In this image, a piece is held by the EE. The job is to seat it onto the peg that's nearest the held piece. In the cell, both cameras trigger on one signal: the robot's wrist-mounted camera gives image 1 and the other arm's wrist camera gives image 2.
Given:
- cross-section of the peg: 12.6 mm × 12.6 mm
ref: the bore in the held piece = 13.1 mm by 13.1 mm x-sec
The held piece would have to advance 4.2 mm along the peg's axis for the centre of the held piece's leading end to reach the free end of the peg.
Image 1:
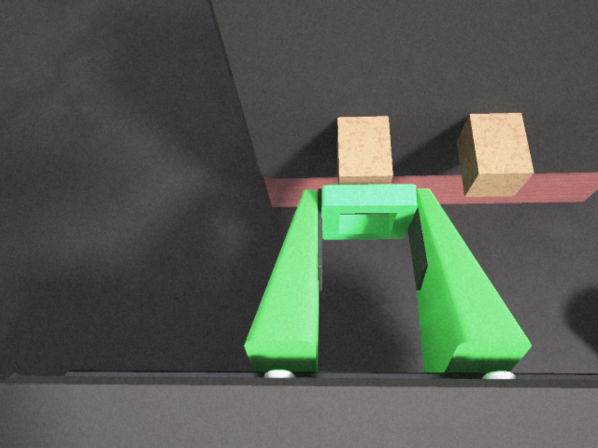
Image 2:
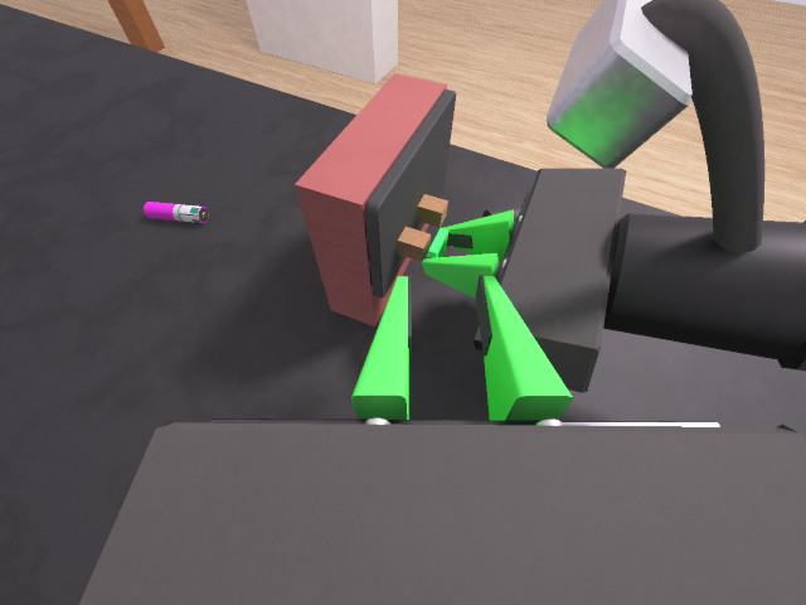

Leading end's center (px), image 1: [365, 203]
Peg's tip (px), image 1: [364, 188]
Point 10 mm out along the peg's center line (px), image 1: [366, 225]
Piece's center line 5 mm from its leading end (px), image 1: [366, 222]
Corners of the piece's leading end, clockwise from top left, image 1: [321, 184], [416, 183], [402, 220], [322, 220]
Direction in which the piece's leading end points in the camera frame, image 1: [0.01, -0.92, 0.38]
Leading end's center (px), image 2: [433, 250]
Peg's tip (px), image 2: [426, 248]
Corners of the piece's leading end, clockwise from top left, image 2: [440, 226], [437, 250], [425, 273], [427, 251]
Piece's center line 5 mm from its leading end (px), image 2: [440, 253]
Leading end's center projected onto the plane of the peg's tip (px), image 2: [426, 248]
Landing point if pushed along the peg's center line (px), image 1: [364, 188]
